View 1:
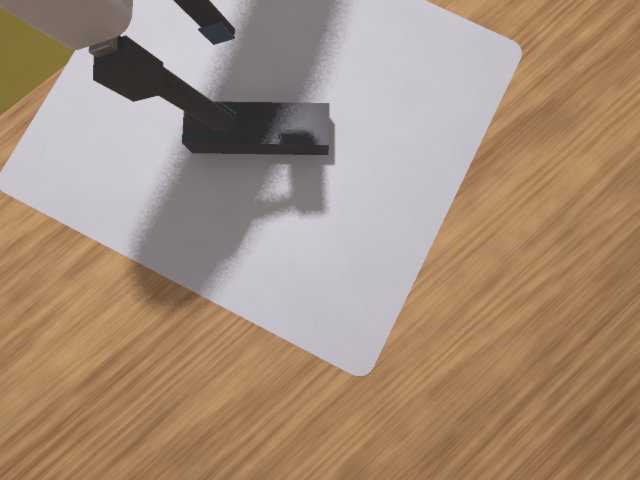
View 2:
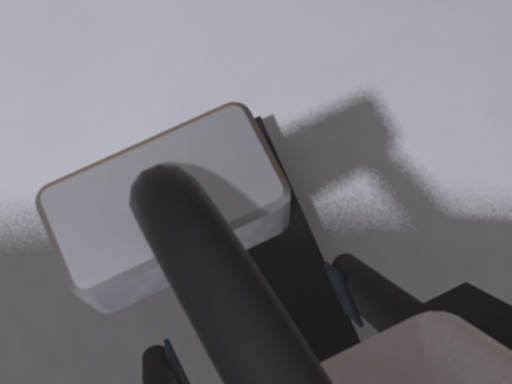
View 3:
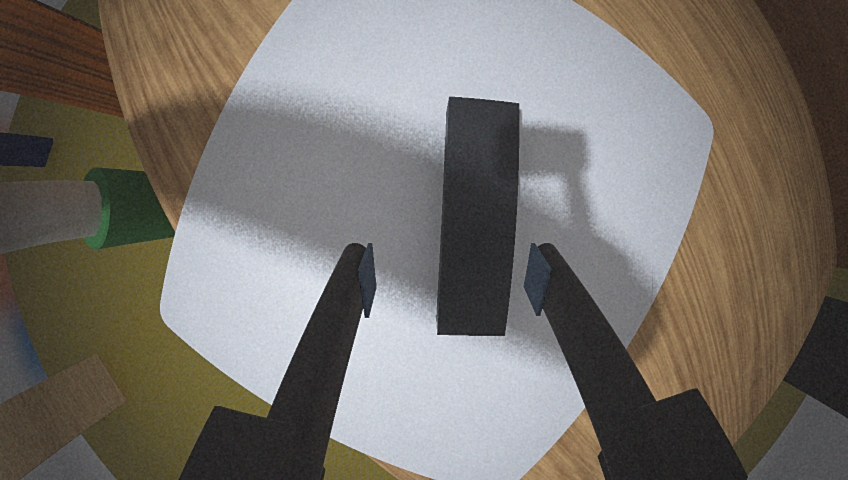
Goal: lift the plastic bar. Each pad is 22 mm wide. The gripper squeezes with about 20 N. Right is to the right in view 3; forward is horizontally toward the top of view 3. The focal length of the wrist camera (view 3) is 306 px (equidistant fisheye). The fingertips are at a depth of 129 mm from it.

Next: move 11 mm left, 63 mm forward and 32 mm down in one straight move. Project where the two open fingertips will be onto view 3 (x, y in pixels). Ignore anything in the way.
(365, 137) and (489, 137)

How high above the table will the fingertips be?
45 mm

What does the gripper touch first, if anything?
Nothing

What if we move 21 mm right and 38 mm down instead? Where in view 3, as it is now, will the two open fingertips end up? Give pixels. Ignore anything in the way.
(425, 253) and (541, 252)

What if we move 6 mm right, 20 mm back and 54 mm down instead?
(400, 281) and (507, 280)

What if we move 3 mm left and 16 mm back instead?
(369, 301) and (518, 300)

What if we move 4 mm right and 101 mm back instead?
(392, 446) and (512, 442)
